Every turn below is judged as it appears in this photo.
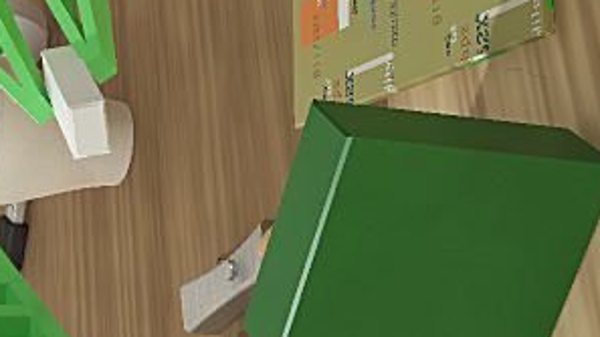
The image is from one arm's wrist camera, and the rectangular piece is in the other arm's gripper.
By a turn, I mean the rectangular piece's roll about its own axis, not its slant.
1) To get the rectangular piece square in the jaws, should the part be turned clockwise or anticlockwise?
anticlockwise

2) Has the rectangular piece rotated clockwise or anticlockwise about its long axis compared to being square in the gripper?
clockwise
